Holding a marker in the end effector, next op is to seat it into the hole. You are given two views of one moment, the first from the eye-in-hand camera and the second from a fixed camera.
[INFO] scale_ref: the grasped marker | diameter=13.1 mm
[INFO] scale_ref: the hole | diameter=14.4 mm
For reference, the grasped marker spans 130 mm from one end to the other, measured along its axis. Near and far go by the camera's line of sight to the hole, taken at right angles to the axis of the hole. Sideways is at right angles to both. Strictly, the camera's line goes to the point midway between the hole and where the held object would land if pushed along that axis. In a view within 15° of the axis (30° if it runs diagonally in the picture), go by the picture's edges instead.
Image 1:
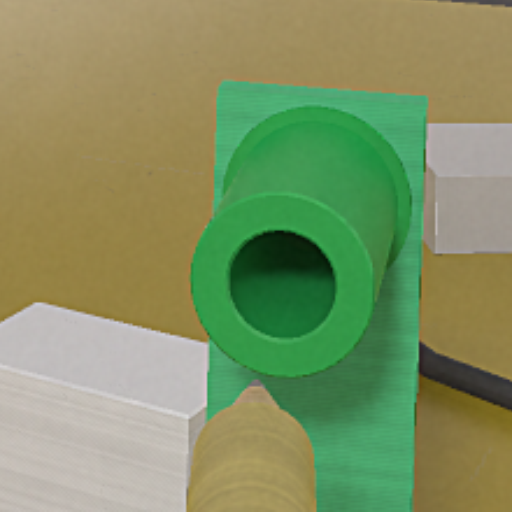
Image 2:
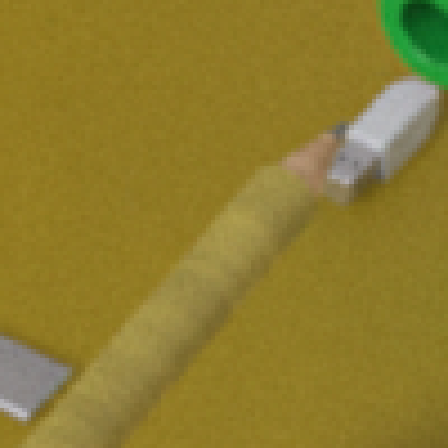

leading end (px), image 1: x=256, y=385
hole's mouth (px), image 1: x=281, y=285
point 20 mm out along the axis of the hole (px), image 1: x=257, y=343
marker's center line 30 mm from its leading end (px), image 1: x=251, y=498
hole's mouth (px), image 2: x=430, y=33
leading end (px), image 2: x=346, y=124
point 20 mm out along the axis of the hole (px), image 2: x=364, y=93
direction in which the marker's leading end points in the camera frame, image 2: [0.53, -0.66, 0.53]
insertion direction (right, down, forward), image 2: [0.64, -0.62, 0.45]
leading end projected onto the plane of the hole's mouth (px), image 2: x=434, y=44
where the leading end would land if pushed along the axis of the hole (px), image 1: x=288, y=303
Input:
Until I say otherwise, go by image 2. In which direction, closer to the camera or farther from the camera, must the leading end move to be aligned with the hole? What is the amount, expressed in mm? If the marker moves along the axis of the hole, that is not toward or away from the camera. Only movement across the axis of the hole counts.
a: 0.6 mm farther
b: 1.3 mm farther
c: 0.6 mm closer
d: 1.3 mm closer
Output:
d
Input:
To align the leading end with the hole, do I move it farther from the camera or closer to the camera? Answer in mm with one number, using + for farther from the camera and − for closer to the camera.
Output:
-1.3
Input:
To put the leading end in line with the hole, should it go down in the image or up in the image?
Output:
up
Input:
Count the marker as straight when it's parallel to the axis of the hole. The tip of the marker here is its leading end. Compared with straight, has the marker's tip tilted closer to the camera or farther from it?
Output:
Farther from the camera.
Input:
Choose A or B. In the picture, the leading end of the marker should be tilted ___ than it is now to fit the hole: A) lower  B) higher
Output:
A
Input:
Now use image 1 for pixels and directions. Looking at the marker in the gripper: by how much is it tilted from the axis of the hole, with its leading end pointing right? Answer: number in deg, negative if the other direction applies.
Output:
-7.1
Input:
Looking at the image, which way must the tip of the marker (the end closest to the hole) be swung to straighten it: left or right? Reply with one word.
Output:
right
